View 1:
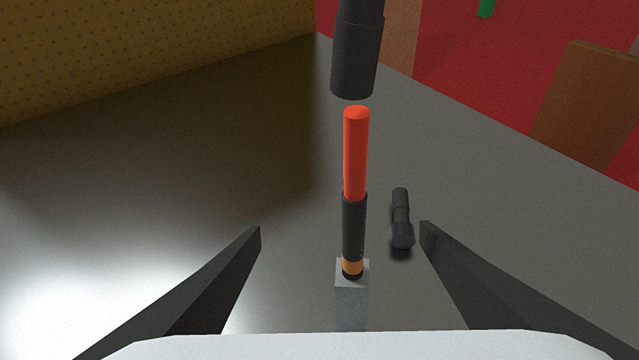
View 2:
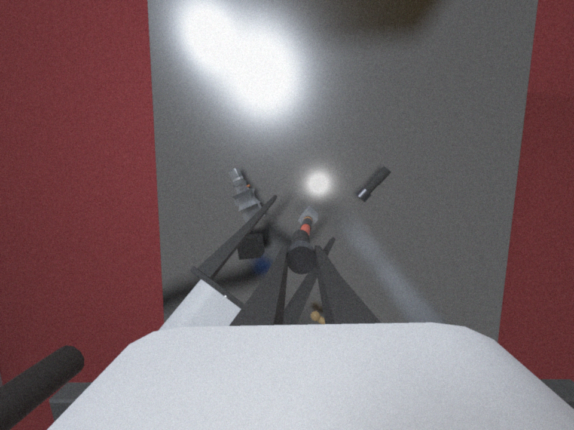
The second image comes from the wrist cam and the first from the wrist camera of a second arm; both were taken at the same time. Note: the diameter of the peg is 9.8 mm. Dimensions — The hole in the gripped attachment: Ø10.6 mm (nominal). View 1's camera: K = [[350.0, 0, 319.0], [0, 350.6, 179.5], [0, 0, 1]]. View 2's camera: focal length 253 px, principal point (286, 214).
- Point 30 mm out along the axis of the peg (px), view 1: (358, 28)
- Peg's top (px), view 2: (303, 236)
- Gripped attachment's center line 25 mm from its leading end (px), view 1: (360, 14)
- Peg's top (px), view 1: (356, 111)
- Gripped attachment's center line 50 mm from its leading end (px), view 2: (301, 256)

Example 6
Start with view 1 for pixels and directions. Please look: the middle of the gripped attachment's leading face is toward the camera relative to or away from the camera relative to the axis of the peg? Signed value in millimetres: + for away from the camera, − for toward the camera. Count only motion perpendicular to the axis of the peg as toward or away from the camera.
-0.8
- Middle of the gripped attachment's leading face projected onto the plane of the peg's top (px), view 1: (350, 113)

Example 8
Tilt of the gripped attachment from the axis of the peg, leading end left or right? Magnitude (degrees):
Left, 5.6 degrees

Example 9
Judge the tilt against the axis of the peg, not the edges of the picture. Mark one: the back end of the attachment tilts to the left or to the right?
right
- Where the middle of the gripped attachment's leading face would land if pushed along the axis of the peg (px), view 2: (301, 235)
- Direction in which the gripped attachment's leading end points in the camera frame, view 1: [-0.05, 0.73, 0.69]
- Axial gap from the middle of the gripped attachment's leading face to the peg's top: 9.5 mm
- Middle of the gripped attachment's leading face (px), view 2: (300, 237)
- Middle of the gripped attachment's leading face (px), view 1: (351, 89)

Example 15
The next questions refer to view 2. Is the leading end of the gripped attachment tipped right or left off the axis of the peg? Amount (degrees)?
Left, 4.4 degrees

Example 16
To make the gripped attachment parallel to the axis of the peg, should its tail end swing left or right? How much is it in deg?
Left, 4.4 degrees
